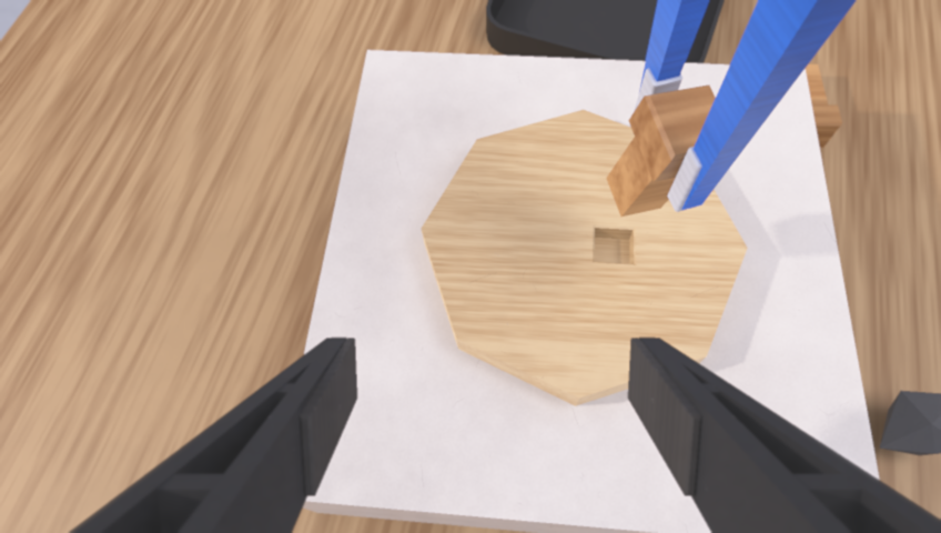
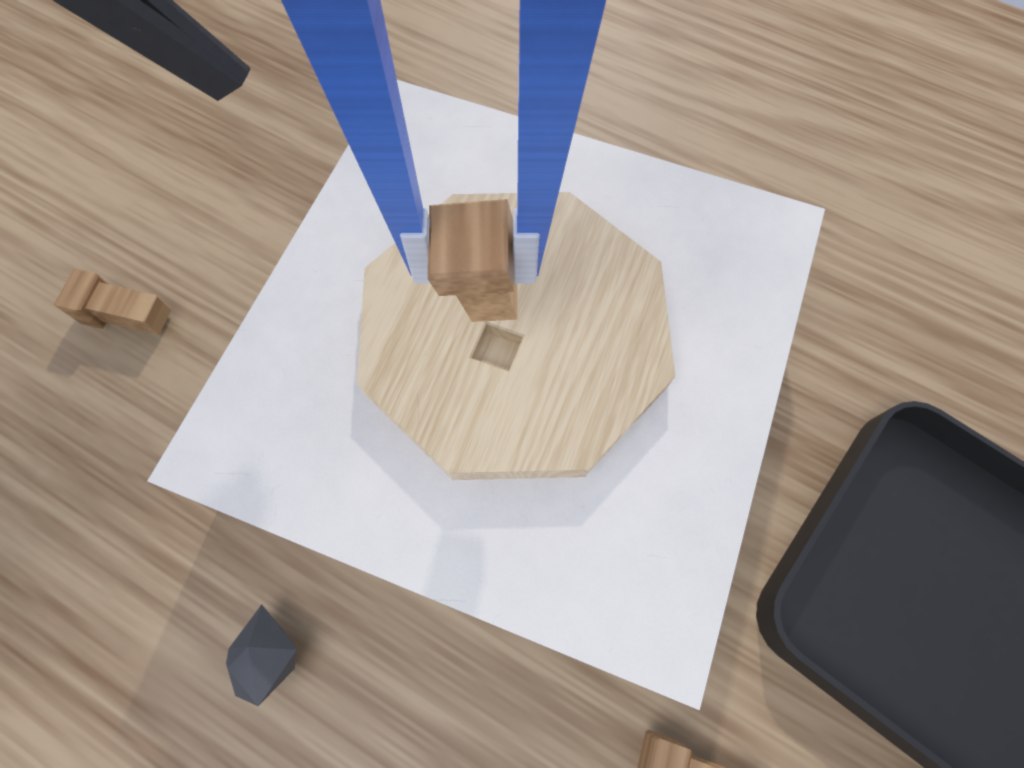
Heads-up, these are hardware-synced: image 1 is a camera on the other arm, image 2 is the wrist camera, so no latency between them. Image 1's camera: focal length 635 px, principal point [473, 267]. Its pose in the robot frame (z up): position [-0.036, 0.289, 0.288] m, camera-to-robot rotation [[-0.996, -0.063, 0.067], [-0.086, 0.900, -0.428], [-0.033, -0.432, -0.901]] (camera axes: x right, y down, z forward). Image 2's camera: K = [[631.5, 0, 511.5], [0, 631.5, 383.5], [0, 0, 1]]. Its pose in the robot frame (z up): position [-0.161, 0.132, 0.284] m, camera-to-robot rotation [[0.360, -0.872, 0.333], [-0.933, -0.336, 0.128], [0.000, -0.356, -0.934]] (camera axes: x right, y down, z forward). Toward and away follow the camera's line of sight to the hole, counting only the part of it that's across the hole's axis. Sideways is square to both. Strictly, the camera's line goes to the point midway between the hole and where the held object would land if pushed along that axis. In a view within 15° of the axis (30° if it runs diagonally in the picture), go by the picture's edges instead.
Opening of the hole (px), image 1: [614, 244]
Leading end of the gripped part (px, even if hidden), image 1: [632, 193]
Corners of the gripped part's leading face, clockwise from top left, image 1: [607, 179], [643, 172], [658, 208], [621, 216]
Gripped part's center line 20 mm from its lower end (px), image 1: [656, 163]
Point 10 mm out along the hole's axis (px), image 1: [618, 232]
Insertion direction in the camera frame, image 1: [0.03, 0.43, 0.90]
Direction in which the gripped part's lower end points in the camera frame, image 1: [-0.13, 0.35, 0.93]
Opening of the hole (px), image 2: [497, 346]
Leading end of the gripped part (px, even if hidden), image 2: [494, 299]
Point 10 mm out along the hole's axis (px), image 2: [496, 335]
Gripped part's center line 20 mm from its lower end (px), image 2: [483, 274]
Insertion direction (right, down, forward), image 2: [0.00, 0.36, 0.93]
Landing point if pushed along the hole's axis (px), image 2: [497, 346]
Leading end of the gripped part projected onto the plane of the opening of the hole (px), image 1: [614, 244]
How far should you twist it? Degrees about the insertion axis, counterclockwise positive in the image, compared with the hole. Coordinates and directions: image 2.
-21.1
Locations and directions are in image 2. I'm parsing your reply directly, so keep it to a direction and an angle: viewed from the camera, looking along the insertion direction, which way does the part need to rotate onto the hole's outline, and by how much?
clockwise 21.1°
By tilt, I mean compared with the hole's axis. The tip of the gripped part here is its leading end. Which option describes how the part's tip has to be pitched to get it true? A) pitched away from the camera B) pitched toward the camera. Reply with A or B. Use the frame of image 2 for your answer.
B
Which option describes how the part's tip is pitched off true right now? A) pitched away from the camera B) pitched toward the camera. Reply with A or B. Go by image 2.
A
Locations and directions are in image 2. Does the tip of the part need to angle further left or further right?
Further left
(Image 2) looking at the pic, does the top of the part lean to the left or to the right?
left
